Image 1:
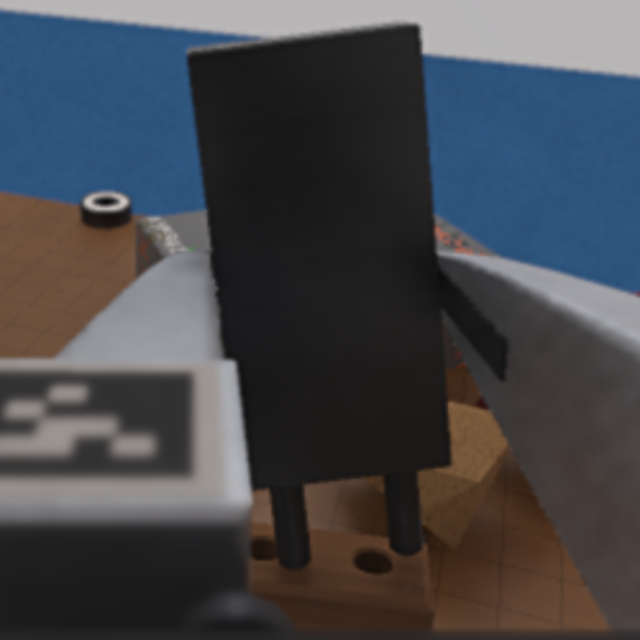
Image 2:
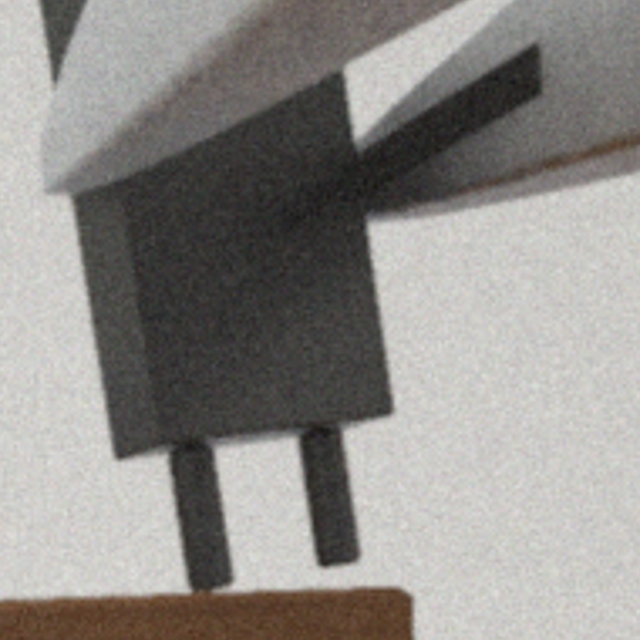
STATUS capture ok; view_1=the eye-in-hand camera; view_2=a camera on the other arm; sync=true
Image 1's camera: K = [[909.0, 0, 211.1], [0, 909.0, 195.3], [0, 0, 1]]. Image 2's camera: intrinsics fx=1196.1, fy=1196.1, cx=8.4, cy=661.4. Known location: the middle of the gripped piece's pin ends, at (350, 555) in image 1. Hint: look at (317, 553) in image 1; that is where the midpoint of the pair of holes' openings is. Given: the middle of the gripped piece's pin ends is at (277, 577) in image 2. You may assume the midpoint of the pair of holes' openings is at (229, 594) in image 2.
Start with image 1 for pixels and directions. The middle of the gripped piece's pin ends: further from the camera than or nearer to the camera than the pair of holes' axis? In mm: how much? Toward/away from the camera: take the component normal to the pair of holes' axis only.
nearer, 2 mm
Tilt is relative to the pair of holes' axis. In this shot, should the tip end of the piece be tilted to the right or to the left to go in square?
It should be tilted to the left.
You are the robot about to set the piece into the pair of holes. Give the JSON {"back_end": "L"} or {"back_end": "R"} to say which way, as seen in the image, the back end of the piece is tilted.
{"back_end": "L"}
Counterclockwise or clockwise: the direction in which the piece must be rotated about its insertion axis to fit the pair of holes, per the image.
clockwise
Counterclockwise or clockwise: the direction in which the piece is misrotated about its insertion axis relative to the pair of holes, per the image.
counterclockwise
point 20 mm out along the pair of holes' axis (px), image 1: (322, 436)
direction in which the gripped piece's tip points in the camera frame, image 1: [0.12, 0.97, 0.22]
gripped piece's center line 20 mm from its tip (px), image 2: (249, 399)
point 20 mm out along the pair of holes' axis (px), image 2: (222, 416)
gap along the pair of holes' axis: 2 mm
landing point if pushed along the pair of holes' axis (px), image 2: (278, 592)
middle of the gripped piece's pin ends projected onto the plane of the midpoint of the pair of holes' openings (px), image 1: (350, 564)
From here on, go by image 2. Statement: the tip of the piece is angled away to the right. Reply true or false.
true
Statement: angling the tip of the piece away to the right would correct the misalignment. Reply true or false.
false
